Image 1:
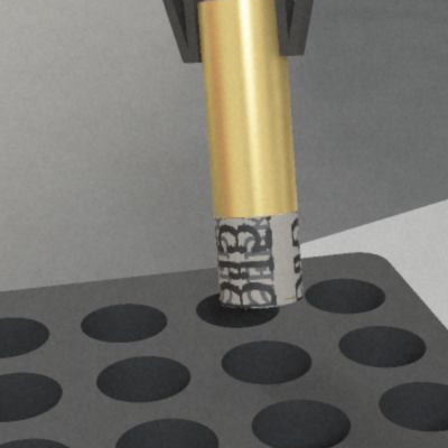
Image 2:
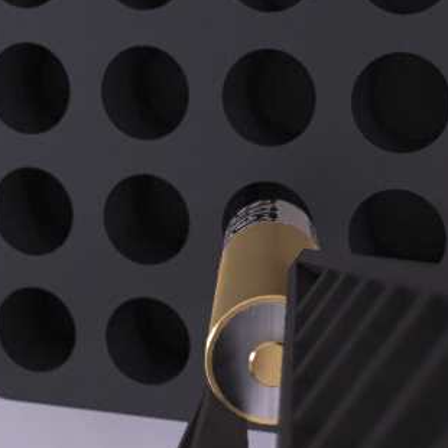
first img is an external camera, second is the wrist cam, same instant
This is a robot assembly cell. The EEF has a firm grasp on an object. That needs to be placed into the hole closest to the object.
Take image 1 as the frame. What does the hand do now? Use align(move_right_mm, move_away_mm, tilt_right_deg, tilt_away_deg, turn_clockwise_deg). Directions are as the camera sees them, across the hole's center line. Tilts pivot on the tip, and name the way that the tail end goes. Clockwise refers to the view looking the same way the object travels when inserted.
align(0.9, -4.5, 4, -17, 0)
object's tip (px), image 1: (262, 301)
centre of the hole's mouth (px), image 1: (266, 361)
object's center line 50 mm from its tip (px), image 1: (245, 71)
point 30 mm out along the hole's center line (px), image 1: (266, 237)
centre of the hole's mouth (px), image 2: (267, 228)
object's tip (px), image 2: (270, 244)
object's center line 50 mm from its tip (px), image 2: (272, 326)
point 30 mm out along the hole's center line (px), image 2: (218, 262)
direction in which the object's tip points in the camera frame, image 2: [-0.04, -0.18, 0.98]
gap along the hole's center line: 13 mm
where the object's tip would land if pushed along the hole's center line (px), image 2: (288, 231)
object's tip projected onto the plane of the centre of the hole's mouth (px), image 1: (262, 352)

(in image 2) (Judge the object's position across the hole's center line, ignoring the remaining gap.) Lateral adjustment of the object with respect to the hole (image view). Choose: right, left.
Left

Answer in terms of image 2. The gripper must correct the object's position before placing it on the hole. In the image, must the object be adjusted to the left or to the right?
To the left
